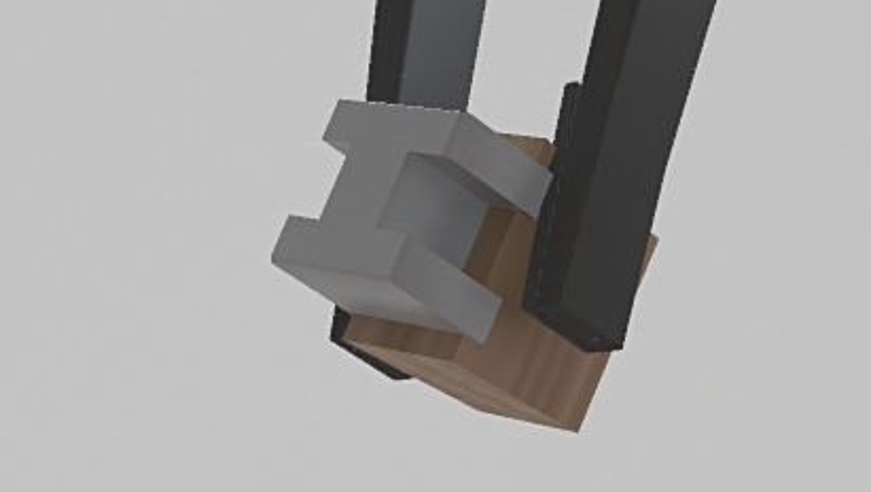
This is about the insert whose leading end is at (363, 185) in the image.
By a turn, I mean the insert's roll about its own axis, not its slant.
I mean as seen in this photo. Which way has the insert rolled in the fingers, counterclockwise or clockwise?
Clockwise
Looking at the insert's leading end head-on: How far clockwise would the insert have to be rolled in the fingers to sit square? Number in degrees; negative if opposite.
-16
